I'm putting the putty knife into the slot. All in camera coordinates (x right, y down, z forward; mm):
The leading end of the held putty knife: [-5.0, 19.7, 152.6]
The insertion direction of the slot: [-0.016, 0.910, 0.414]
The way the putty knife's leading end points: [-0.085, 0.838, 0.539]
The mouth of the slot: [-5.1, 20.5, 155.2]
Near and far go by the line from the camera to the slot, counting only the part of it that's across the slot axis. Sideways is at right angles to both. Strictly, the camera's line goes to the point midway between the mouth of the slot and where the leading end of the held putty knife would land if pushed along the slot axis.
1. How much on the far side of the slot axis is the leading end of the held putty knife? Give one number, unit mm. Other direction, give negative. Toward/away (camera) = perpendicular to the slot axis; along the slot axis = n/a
-2.0

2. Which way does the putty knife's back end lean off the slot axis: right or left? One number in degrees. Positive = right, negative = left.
4

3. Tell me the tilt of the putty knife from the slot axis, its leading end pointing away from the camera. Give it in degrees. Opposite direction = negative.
8
